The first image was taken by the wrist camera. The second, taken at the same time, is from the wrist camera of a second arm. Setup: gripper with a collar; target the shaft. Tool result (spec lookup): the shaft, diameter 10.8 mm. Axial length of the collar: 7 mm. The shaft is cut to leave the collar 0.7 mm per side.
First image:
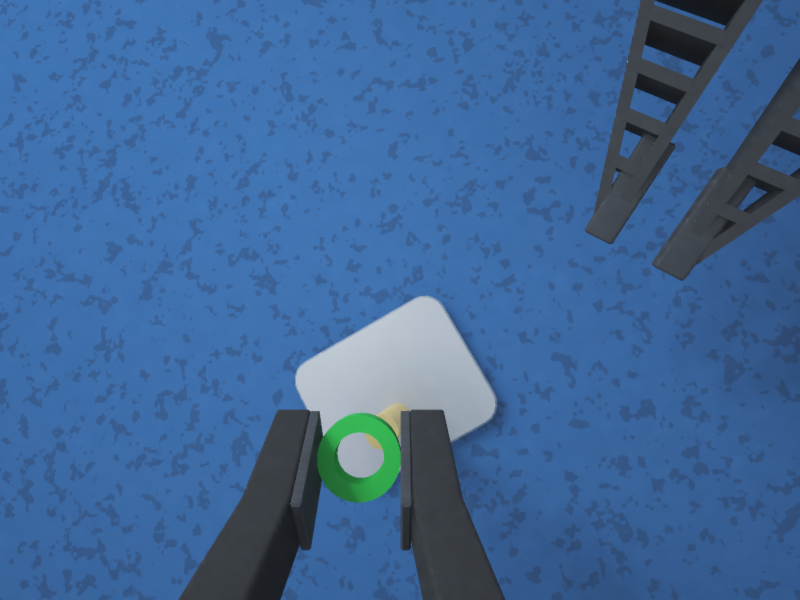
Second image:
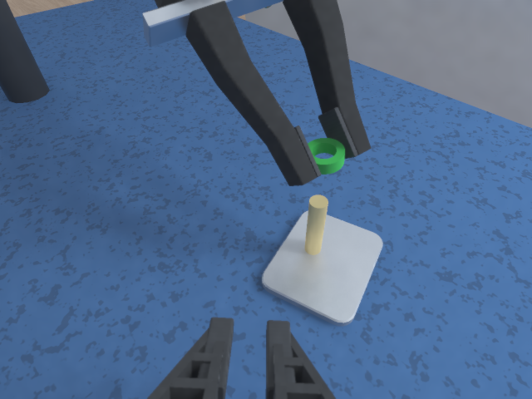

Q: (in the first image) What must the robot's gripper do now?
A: Tilt the collar's back end 6.4° left, pivoting on its leading end. Shift the collar 1.1 mm right and 1.1 mm toward the top of the picture. Then push it straight on.
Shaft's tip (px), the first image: (381, 432)
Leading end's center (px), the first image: (361, 452)
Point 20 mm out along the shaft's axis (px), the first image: (370, 443)
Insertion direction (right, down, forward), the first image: [0.11, 0.14, 0.98]
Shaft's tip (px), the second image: (318, 201)
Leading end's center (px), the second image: (324, 160)
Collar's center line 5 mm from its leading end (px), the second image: (324, 153)
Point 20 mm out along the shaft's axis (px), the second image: (322, 174)
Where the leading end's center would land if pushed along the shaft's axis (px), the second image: (319, 199)
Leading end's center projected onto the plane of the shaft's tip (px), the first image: (378, 435)
